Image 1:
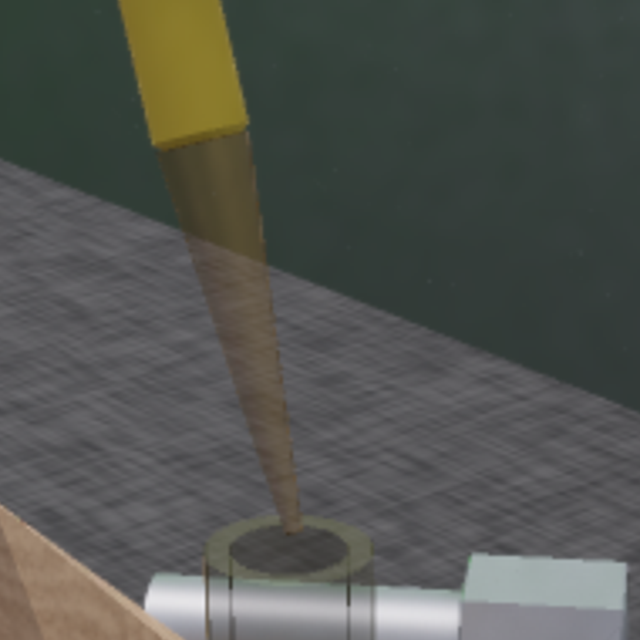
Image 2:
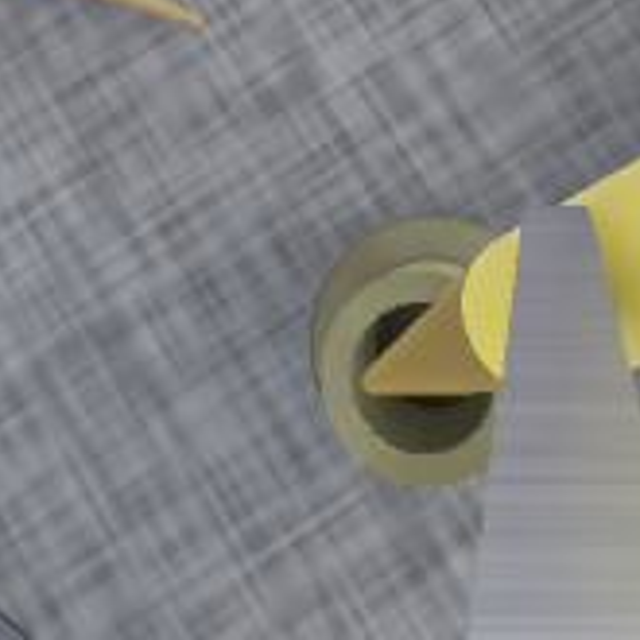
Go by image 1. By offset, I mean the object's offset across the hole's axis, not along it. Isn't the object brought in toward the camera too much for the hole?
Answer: Yes
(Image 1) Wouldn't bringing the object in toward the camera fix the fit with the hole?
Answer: No
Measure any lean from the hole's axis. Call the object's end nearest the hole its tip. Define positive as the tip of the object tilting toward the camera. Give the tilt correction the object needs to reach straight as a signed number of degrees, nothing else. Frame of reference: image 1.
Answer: -17
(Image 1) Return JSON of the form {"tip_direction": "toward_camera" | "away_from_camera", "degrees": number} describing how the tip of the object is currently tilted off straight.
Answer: {"tip_direction": "toward_camera", "degrees": 17}
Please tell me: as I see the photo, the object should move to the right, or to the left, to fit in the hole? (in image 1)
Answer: To the left
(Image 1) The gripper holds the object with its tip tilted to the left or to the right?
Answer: The tip is tilted to the right.
